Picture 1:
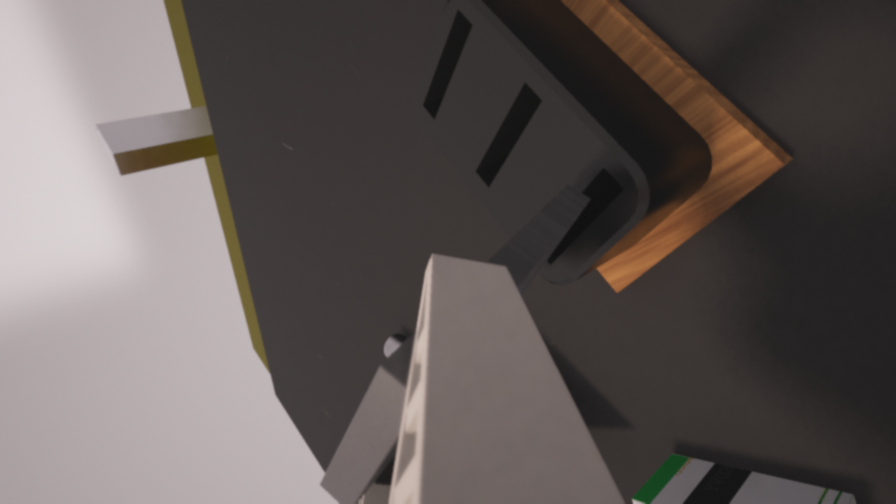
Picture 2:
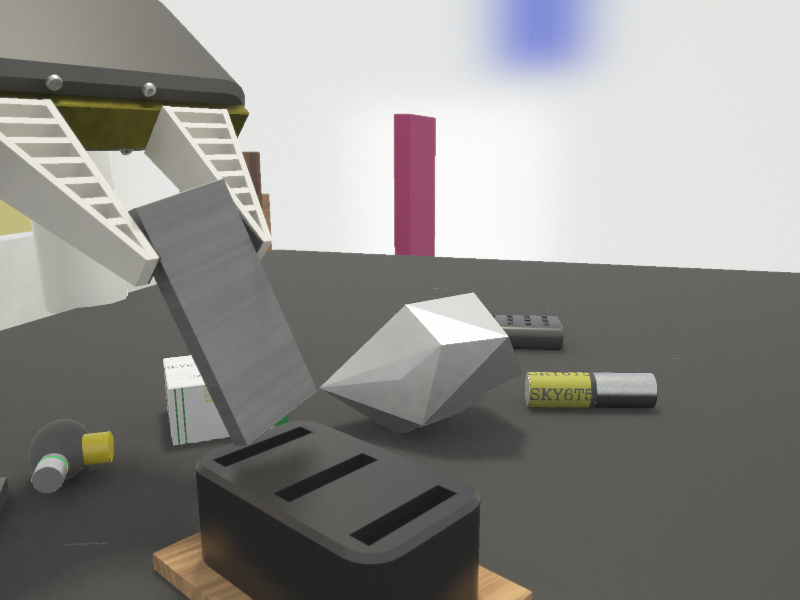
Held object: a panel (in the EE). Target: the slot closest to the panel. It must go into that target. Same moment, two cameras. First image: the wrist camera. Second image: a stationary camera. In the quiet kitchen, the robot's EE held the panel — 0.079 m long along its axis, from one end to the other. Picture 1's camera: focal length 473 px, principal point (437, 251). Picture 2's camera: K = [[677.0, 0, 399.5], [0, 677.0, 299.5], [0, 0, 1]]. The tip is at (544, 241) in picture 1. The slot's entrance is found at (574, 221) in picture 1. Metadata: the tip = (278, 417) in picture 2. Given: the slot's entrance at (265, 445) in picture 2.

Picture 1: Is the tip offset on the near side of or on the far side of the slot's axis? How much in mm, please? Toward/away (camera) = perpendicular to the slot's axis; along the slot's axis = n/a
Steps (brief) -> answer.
Picture 1: tip at (544, 241), slot at (574, 221)
Picture 2: tip at (278, 417), slot at (265, 445)
Let g be the gap along the axis, d the offset away from picture 1's camera, and s the offset downward in picture 1
s ≈ 1.4 mm
In picture 1 it looks 9.3 mm out along the axis: 0.66 g + 0.75 d - 0.01 s = 9.3
In picture 2 it looks 4.7 mm across the axis (right is positive): 0.95 d - 0.32 s = 4.7
Solving: g = 8.0 mm, d = 5.4 mm
Final answer: far side, 5.4 mm
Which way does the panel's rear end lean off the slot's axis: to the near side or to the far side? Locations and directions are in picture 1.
near side
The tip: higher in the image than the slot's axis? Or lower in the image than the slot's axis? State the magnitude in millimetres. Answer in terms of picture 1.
lower, 1.4 mm
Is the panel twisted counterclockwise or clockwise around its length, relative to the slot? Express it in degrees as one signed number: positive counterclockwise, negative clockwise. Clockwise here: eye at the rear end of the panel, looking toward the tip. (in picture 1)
8
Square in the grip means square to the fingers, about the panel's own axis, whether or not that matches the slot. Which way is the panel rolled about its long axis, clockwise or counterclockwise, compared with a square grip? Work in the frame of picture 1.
clockwise
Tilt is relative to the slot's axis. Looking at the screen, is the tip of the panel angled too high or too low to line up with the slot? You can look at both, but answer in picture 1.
Too high
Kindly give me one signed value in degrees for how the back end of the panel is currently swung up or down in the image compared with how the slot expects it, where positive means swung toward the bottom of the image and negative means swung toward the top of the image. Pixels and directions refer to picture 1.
+11°
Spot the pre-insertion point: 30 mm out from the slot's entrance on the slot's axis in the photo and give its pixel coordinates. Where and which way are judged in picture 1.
(495, 259)
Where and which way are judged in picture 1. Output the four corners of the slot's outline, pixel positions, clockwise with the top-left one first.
(603, 167), (624, 189), (550, 265), (535, 246)
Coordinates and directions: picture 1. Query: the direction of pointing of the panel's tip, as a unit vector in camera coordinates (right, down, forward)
[0.50, -0.39, 0.77]
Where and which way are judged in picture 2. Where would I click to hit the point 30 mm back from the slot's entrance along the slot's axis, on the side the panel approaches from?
(260, 358)
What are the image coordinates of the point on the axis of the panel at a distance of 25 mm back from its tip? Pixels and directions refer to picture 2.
(247, 350)
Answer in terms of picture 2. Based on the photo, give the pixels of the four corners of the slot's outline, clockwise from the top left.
(212, 460), (300, 426), (313, 432), (225, 467)
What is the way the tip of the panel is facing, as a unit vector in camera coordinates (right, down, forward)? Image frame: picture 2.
[0.36, 0.91, 0.20]
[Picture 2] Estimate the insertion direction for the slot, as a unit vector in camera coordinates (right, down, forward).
[0.01, 0.98, 0.22]
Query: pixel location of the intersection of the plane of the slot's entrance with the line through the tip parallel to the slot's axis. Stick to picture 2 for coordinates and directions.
(279, 440)
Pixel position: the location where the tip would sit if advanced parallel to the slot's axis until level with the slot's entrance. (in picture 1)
(563, 232)
